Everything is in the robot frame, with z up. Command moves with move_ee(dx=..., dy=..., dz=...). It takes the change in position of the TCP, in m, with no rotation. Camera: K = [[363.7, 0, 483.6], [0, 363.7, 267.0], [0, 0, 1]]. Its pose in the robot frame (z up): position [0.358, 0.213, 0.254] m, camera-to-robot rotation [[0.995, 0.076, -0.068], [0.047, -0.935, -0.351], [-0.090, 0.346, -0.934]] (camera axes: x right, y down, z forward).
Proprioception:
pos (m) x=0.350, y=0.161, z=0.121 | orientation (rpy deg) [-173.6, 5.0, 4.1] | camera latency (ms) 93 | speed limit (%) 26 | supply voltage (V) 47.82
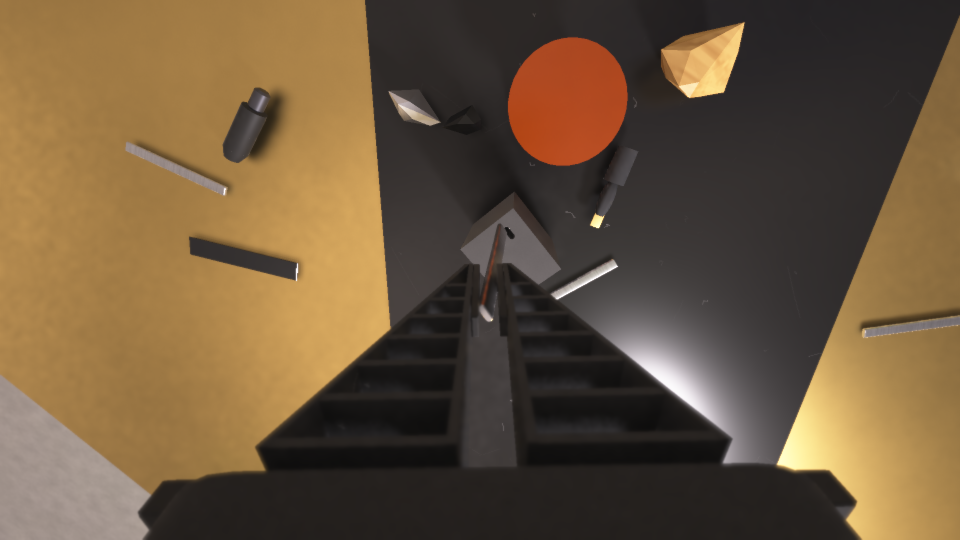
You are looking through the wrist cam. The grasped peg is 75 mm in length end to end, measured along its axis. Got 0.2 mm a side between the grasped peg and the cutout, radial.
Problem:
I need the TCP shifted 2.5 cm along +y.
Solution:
move_ee(dx=0.000, dy=0.025, dz=0.000)

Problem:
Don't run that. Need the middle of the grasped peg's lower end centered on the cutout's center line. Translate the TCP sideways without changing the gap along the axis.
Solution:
move_ee(dx=0.004, dy=-0.005, dz=0.000)
